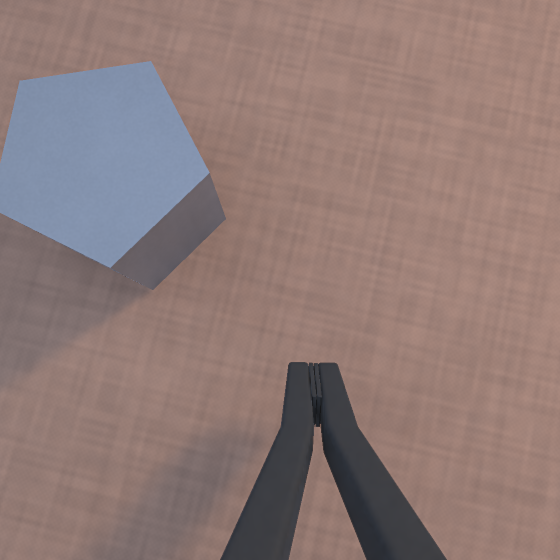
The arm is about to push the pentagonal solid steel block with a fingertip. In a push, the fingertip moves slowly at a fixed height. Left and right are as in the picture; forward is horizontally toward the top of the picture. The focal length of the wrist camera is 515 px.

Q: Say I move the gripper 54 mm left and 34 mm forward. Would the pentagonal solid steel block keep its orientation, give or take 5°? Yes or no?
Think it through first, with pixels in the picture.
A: The push goes from (312, 377) to (111, 248).
In the picture, it goes mostly left.
The center of mass is at (122, 185). Projected to the push's height, it's at (126, 190).
The push's line passes below the center of mass.
Pushing left, below the center of mass, turns it clockwise.
Answer: No
